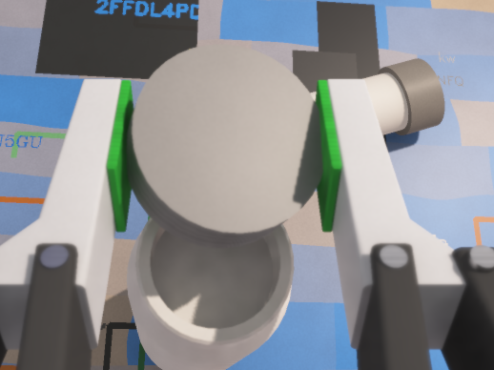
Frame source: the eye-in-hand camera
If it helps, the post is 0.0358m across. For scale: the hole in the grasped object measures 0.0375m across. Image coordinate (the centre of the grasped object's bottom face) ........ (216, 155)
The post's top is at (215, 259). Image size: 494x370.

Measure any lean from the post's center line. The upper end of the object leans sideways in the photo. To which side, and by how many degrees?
Right, 9°
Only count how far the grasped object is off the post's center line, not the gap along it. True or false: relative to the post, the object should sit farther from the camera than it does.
False
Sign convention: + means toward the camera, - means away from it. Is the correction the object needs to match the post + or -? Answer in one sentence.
The correction is +.
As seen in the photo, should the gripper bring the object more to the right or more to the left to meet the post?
It should bring it more to the right.
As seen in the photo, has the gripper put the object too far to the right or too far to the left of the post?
It has put it too far to the left.
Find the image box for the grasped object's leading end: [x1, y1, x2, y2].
[124, 73, 303, 247]
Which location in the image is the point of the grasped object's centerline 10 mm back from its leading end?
(226, 140)
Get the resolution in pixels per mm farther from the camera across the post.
4.5
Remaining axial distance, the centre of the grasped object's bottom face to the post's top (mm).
Unclear from nearly end-on: roughly 0 to 13 mm. A side view would help.
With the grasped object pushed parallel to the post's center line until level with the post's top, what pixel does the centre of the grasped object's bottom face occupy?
(214, 166)
